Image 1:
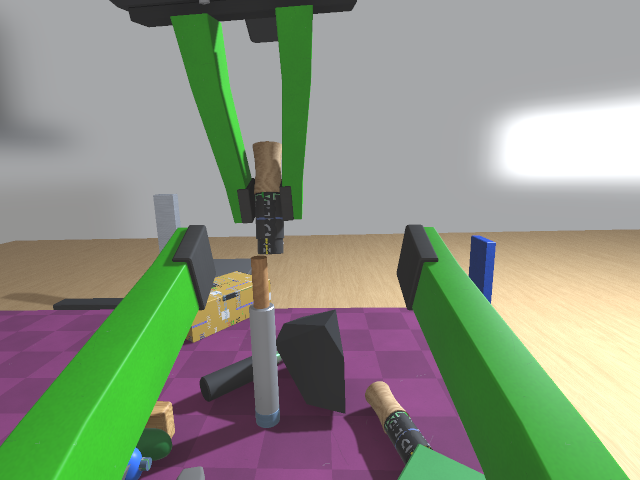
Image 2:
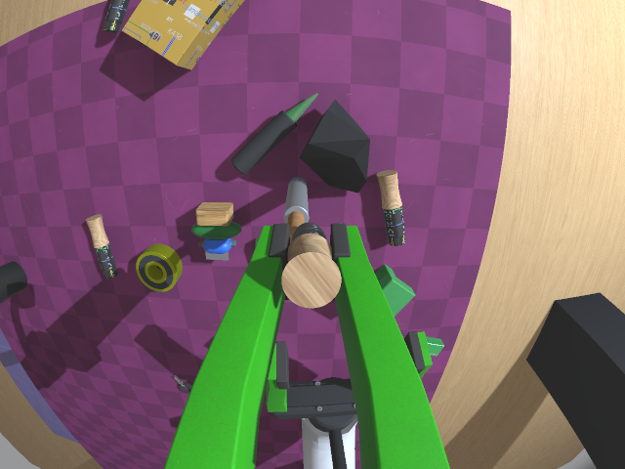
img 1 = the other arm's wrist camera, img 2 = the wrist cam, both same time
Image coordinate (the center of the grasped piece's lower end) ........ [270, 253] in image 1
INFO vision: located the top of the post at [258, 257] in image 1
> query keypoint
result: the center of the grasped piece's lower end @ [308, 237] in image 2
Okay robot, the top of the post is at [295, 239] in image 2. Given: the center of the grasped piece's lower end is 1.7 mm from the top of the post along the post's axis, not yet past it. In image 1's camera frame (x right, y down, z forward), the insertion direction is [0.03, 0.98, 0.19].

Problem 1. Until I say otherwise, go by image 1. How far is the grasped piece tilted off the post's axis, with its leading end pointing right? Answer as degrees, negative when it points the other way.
-1
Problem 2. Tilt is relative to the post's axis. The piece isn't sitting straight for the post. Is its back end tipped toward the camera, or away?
Away
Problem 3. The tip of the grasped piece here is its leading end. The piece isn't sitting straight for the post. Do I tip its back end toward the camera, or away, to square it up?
Toward
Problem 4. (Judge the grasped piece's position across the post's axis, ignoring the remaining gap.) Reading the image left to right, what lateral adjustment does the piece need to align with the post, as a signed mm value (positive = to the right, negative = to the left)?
-7.6 mm
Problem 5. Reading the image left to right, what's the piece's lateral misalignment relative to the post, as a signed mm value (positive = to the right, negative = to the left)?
+7.6 mm
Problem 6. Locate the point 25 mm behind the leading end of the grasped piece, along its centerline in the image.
[269, 214]
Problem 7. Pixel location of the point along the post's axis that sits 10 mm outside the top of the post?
[257, 242]
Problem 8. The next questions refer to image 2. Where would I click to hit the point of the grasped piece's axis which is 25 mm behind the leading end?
[309, 248]
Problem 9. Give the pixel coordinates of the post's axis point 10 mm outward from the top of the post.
[294, 247]
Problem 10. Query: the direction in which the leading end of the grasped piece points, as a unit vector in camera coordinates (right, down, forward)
[-0.02, -0.20, 0.98]
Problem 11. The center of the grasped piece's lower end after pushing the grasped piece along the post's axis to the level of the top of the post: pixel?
[308, 235]
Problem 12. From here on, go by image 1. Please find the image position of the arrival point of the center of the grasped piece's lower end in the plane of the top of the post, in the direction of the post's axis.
[270, 256]
